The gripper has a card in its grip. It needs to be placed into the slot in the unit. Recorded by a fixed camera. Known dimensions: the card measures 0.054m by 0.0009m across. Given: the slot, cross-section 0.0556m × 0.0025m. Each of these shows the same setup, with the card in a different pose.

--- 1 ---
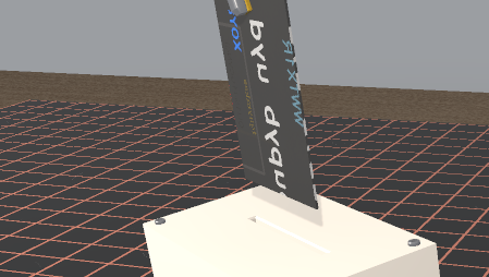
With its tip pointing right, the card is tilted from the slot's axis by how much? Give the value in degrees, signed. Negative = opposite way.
0
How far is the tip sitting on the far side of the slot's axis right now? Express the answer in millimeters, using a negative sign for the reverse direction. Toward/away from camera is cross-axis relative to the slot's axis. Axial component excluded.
0.0
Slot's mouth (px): x=286, y=234
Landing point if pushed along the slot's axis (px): x=286, y=234
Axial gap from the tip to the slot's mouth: 16.2 mm

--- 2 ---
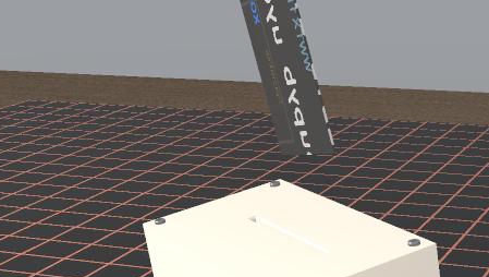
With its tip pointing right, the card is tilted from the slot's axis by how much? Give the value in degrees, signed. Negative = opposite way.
+6
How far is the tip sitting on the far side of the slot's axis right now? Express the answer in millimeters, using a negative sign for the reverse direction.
+15.3
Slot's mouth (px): x=286, y=234
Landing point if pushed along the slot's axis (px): x=317, y=215
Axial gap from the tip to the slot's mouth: 24.4 mm

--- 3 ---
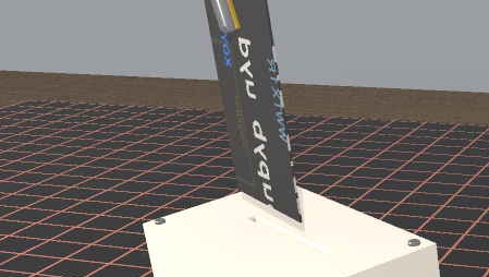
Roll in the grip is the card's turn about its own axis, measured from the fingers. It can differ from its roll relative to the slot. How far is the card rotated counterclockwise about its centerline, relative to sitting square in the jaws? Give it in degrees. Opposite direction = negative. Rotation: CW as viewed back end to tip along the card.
0
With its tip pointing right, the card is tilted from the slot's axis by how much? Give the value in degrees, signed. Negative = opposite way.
0
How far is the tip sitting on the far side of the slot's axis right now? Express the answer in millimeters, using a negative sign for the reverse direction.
+9.8
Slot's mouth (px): x=286, y=234
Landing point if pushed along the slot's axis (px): x=272, y=227
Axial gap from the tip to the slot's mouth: 9.0 mm

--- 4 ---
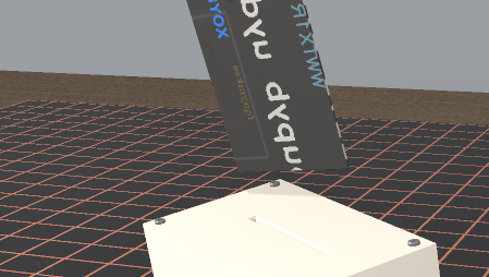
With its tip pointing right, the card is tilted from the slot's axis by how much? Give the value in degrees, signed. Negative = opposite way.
+7
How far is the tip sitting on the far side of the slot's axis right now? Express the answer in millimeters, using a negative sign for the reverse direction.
+2.0
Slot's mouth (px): x=286, y=234
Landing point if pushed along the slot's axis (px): x=301, y=230
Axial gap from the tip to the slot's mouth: 23.5 mm

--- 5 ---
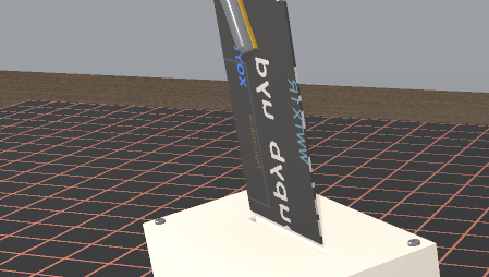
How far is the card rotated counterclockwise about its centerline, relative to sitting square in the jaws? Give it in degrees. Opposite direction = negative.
0
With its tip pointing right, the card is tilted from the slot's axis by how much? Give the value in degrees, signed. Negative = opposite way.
0
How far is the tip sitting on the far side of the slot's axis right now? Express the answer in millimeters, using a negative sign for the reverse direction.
+0.1
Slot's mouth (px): x=286, y=234
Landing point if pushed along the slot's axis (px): x=286, y=234
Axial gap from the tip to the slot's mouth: 3.1 mm

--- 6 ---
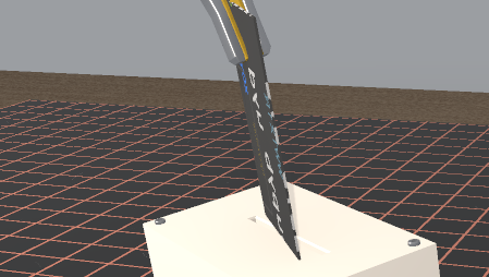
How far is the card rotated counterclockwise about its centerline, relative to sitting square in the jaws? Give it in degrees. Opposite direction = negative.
-23
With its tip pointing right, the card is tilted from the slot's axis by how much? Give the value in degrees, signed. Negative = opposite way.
+1
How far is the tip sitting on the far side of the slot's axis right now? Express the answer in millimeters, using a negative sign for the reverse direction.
-1.9
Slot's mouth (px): x=286, y=234
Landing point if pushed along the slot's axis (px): x=282, y=236
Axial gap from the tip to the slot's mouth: 0.2 mm

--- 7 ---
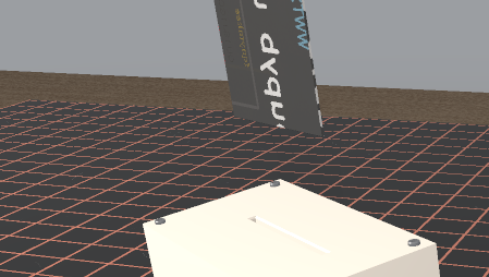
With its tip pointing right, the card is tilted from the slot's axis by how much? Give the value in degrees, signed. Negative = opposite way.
0
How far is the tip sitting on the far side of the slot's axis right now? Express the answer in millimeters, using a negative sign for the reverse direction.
-2.7
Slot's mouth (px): x=286, y=234
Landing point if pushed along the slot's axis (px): x=294, y=235
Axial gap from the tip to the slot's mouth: 42.2 mm

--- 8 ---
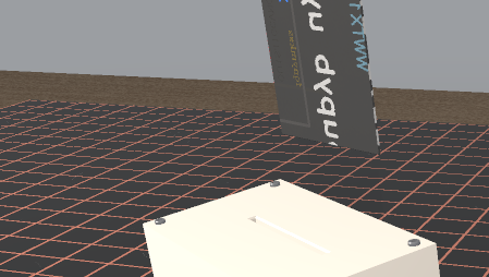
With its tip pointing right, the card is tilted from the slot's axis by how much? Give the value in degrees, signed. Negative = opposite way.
0
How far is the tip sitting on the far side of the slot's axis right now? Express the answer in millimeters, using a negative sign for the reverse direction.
+6.3
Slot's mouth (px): x=286, y=234
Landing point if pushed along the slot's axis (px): x=340, y=220
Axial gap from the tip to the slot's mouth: 30.1 mm
